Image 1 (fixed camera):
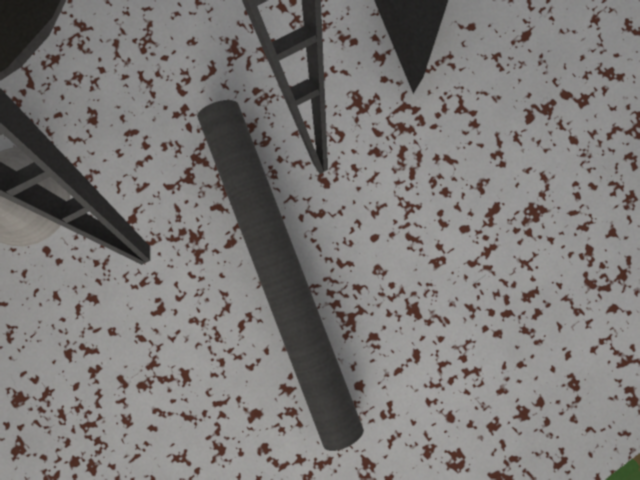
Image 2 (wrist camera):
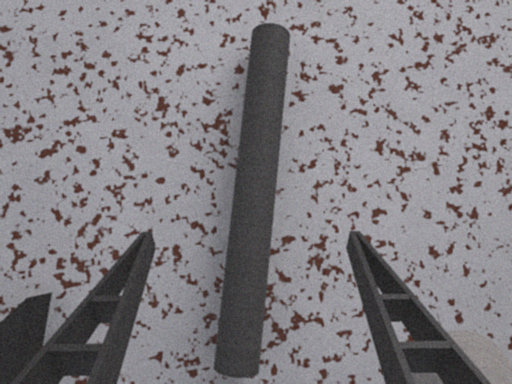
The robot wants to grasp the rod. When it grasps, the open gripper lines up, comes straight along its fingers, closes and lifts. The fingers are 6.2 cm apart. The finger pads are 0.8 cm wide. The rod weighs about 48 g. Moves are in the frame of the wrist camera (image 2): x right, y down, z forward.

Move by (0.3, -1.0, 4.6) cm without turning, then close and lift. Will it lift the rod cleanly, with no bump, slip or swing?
No.

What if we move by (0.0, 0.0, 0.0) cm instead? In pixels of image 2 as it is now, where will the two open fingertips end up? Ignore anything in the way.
(154, 240) and (348, 239)

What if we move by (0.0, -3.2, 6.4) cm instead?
(191, 158) and (314, 158)

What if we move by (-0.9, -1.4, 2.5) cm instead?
(148, 196) and (306, 196)

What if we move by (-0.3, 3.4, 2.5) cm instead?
(165, 317) and (323, 316)

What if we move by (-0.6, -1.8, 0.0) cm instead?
(135, 184) and (329, 184)

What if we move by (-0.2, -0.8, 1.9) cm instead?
(163, 212) and (328, 212)

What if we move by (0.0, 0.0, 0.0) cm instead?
(154, 238) and (347, 238)

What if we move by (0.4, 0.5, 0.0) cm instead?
(165, 256) and (359, 255)
